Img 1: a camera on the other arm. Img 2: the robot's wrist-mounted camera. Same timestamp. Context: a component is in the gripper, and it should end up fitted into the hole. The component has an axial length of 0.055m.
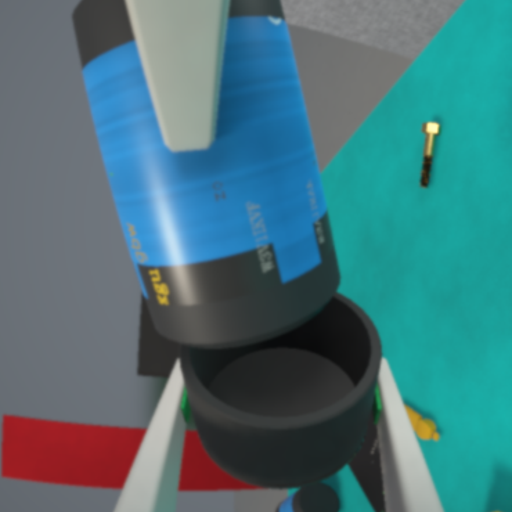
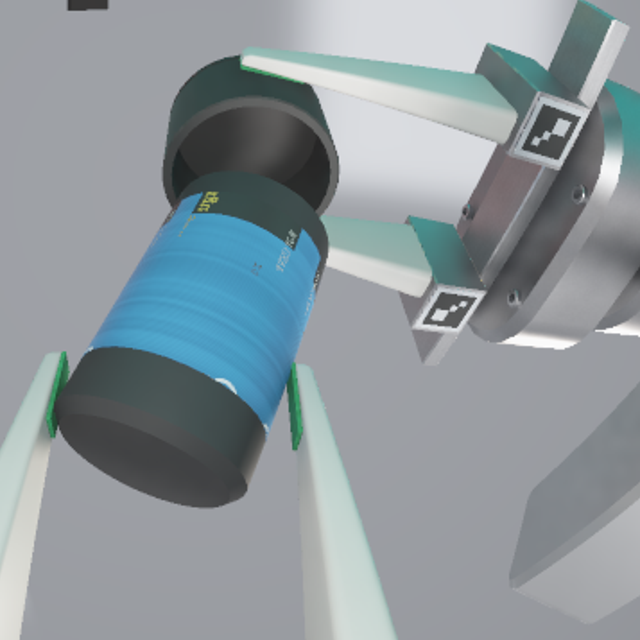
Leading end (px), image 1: [248, 305]
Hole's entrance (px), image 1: [280, 342]
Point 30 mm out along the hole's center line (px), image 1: [277, 202]
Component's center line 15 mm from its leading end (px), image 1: [226, 222]
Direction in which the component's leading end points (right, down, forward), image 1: [0.22, 0.95, 0.24]
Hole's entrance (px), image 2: [251, 178]
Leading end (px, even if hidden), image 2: [253, 228]
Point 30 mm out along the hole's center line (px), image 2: [259, 270]
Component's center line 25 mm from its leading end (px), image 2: [210, 321]
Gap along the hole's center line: 11 mm
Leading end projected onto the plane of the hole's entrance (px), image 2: [250, 199]
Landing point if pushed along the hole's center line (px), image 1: [252, 346]
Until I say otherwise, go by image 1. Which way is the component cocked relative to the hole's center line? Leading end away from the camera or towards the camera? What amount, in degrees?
19 degrees towards
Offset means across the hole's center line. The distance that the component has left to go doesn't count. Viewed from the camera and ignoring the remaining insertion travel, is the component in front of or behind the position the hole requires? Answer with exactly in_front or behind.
in_front
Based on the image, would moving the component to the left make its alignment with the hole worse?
Yes
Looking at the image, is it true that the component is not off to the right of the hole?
Yes
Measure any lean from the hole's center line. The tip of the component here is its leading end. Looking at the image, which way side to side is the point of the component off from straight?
Right
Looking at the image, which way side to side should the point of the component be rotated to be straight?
Left
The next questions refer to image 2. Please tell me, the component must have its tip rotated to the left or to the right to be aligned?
To the left.
